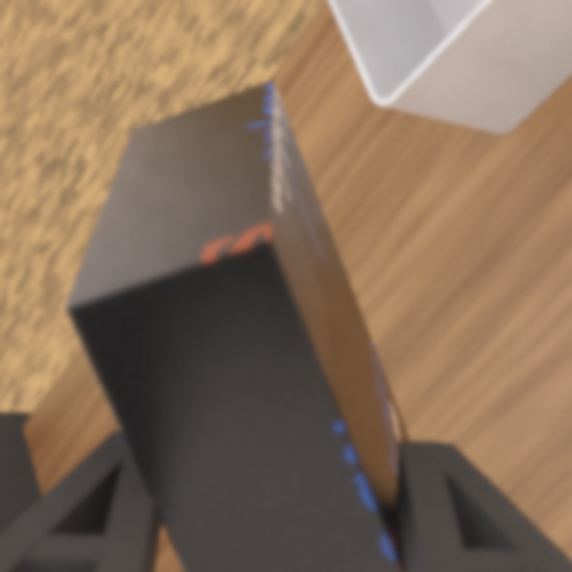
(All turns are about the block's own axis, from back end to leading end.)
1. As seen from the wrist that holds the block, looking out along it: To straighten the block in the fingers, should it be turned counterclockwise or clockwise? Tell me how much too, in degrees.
23° clockwise
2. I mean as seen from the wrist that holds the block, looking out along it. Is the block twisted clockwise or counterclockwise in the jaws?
counterclockwise
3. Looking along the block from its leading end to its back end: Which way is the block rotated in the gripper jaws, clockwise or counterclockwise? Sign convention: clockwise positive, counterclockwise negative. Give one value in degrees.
23
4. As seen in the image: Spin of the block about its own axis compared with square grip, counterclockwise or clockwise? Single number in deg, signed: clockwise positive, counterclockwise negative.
-23
